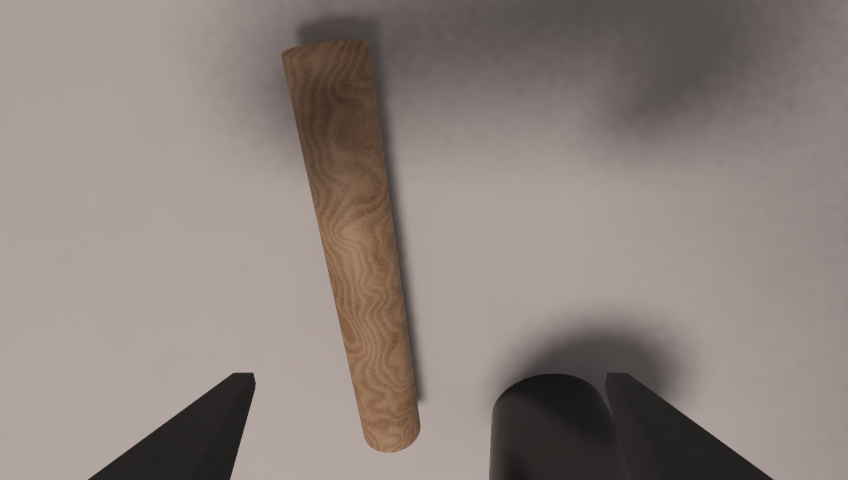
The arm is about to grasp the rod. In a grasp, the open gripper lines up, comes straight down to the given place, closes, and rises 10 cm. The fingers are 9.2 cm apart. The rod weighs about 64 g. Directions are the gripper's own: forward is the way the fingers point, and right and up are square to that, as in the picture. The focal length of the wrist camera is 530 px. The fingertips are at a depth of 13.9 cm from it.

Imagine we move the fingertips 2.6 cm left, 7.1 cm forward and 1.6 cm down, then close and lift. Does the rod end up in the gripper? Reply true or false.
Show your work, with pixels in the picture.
Open fingertips: [246, 275] and [479, 275]
Their height above the table: 1.7 cm
Way in: clear.
The fingers overlap it by 1.1 cm from their tips.
Width at the pads: 2.6 cm
Once gripped, the pads press on it about 15° from head-on.
Weight: about 64 g
Center of mass: [365, 278], 0.3 cm horizontally from the middle of where it's gripped
The pads can hold that.
Answer: true

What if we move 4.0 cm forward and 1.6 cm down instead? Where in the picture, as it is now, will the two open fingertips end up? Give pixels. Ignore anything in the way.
[295, 326] and [564, 326]

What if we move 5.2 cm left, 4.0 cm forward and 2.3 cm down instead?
[149, 344] and [411, 344]

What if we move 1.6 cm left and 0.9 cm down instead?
[203, 402] and [542, 403]

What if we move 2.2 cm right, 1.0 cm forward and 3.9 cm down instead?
[354, 443] and [646, 444]
